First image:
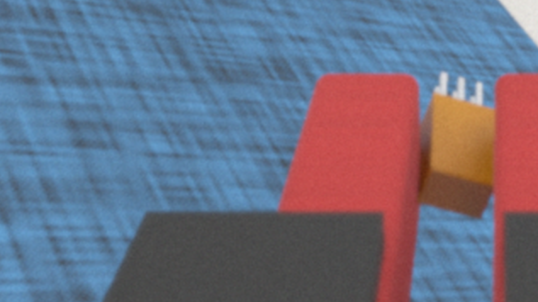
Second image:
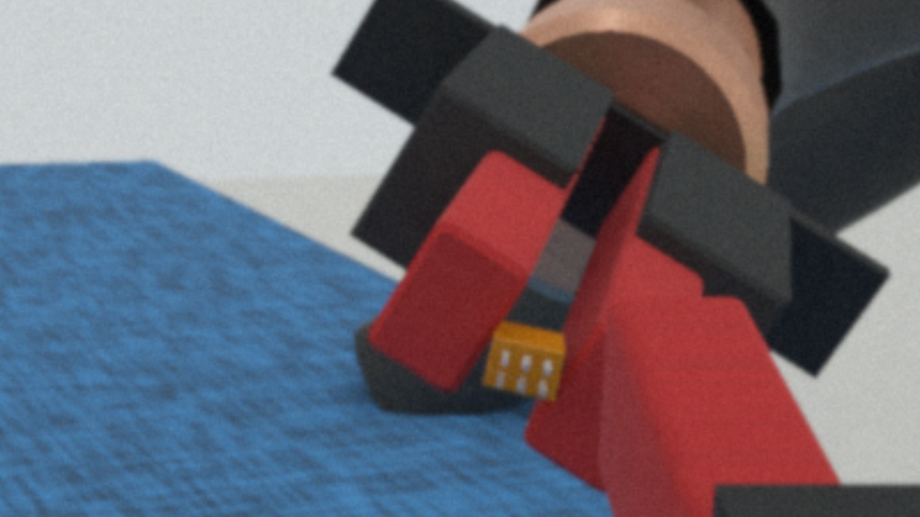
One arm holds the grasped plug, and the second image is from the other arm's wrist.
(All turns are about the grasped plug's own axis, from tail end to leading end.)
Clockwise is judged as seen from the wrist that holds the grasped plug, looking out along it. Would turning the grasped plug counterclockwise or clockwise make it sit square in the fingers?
Counterclockwise
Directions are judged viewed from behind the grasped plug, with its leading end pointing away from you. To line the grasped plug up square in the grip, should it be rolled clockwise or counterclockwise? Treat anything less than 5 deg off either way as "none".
Counterclockwise
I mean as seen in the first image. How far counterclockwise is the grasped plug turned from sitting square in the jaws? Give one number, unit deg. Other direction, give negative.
-19.9
